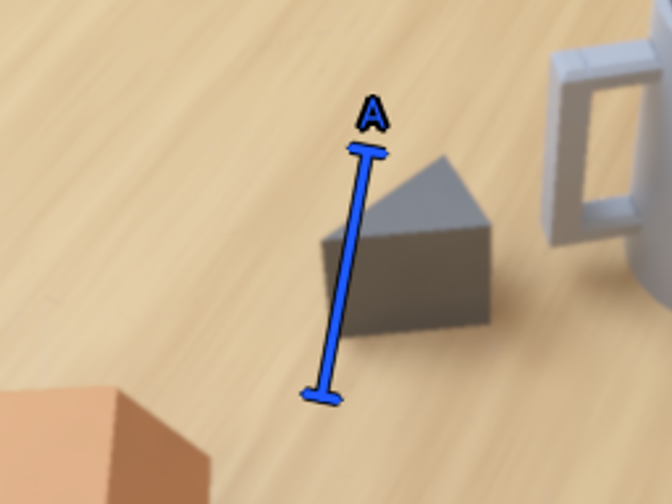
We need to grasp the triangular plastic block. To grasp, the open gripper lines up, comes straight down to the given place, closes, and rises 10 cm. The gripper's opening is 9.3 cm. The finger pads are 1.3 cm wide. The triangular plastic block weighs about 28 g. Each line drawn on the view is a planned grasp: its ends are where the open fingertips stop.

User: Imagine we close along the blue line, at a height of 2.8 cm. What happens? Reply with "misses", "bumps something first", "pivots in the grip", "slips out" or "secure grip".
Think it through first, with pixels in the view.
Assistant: Open fingertips: (321, 396) and (367, 150)
Way in: clear.
The fingers overlap it by 1.7 cm from their tips.
Width at the pads: 1.3 cm
Once gripped, the pads press on it about 20° from head-on.
Weight: about 28 g
Center of mass: (421, 257), 2.3 cm horizontally from the middle of where it's gripped
The pads can hold that.
Answer: secure grip
